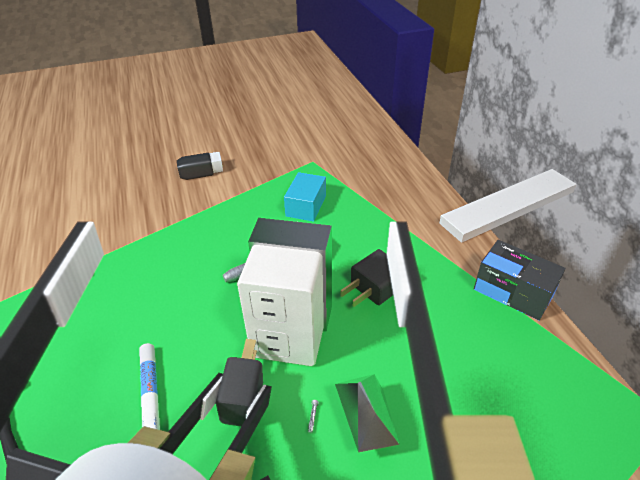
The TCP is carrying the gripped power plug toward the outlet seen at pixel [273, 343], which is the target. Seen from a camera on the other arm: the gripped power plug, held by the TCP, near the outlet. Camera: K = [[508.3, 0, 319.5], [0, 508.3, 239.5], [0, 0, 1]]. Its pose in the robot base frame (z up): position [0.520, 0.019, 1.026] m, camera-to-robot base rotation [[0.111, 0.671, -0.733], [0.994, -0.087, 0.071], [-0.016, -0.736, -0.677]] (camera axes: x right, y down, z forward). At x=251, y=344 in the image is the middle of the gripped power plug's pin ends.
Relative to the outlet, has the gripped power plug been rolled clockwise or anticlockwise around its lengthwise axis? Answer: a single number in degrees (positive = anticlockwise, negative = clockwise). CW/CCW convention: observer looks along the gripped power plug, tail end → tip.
-5
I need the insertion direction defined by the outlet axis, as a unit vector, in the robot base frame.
[-0.96, 0.29, 0.00]
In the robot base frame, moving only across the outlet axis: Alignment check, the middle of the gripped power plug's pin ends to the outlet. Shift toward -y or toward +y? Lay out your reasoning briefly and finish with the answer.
Move to the right ≈ 12.9 mm, along [0.28, 0.92, -0.27]
Move away from the viewer ≈ -5.1 mm, along [-0.08, -0.26, -0.96]
y: 12.9 × 0.92 + -5.1 × -0.26 = 13.2 mm
=> +y
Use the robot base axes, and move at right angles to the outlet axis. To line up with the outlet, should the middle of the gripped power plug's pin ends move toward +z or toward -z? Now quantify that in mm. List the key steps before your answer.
Move to the right ≈ 12.9 mm, along [0.28, 0.92, -0.27]
Move away from the viewer ≈ -5.1 mm, along [-0.08, -0.26, -0.96]
z: 12.9 × -0.27 + -5.1 × -0.96 = 1.4 mm
=> +z, 1.4 mm
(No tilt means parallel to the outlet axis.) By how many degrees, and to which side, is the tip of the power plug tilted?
5° to the left
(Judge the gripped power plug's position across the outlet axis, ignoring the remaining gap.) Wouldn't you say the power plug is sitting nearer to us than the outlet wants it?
No
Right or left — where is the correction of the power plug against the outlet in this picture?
Right
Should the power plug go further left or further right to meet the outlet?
right
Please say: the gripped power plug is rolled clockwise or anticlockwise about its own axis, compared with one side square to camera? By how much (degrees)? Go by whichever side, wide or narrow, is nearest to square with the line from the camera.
Anticlockwise, 9 deg
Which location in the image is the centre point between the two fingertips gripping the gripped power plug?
x=243, y=388
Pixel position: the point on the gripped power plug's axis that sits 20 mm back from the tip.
x=245, y=372
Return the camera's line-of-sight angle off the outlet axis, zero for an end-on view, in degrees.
56 deg
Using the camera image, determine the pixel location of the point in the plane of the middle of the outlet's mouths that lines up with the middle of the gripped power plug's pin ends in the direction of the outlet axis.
x=252, y=342
